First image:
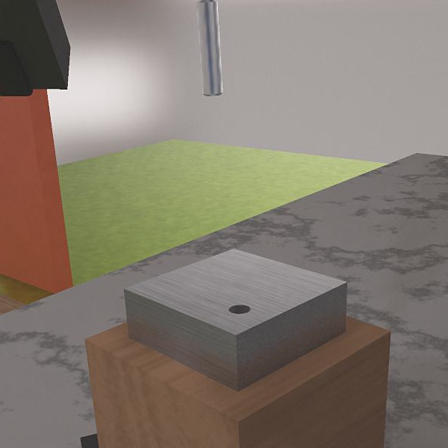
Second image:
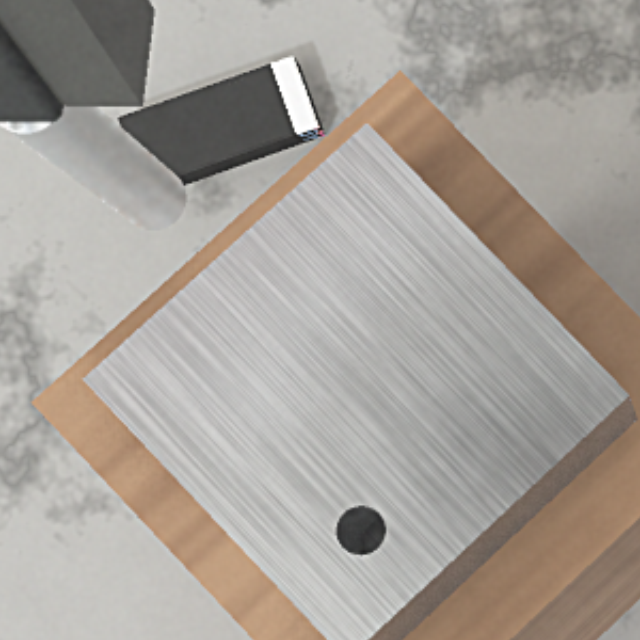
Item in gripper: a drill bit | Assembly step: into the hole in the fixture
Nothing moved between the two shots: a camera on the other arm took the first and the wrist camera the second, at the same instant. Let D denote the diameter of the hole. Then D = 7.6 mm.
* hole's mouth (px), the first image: (239, 309)
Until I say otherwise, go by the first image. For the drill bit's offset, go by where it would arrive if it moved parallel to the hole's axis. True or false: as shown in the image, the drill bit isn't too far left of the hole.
False
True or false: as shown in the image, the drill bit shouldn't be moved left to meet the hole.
True
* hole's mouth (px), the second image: (361, 530)
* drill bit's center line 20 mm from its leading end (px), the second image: (73, 134)
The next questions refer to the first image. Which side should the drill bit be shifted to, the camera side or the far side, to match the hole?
The camera side, 28.9 mm.
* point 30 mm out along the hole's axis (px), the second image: (306, 506)
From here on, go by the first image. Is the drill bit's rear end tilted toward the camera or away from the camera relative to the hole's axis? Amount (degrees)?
0 degrees
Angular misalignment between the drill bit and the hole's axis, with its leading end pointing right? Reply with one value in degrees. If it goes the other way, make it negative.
1
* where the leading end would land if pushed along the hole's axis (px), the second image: (323, 344)
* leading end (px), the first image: (212, 95)
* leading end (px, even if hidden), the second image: (156, 201)
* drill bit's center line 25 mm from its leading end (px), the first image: (207, 17)
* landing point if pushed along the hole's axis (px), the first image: (220, 279)
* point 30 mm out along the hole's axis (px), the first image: (237, 225)
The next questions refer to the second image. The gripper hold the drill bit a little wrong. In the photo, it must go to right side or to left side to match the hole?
Right side
